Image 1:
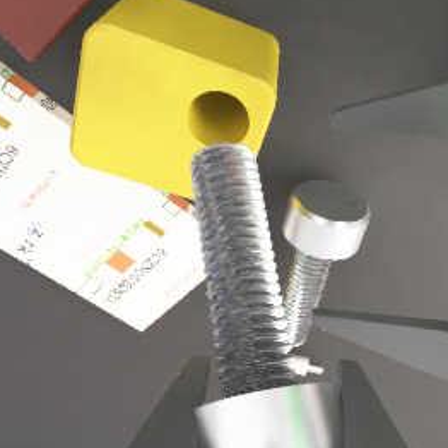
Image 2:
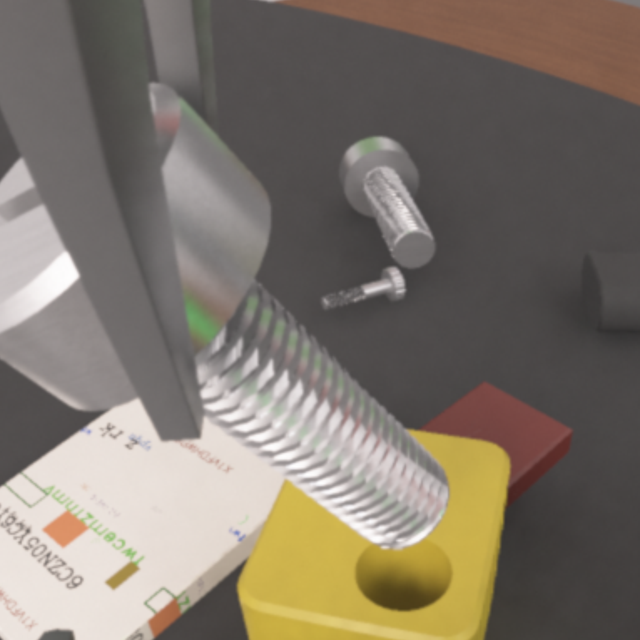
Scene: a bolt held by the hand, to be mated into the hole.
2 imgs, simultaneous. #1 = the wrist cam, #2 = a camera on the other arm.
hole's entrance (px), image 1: [218, 120]
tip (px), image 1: [222, 159]
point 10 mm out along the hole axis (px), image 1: [214, 133]
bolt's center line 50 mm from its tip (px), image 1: [248, 321]
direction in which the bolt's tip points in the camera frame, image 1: [-0.20, -0.90, 0.39]
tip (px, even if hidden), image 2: [404, 502]
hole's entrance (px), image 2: [403, 571]
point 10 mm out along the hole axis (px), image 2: [404, 541]
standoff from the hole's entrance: 26.3 mm
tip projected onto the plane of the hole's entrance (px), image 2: [403, 587]
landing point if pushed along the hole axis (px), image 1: [230, 122]

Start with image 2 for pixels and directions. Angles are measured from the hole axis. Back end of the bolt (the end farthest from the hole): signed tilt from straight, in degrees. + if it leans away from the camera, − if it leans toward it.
-17°

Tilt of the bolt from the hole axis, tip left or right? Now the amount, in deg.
right, 27°

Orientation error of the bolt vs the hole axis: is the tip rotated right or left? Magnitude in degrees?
right, 27°

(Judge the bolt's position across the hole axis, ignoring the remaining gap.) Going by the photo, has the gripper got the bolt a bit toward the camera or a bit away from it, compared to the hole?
A bit toward the camera, 4.3 mm.

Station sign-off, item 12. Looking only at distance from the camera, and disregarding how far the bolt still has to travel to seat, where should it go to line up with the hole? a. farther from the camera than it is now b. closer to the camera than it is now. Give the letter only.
a

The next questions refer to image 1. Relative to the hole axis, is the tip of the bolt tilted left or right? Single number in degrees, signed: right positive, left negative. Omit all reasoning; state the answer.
-19
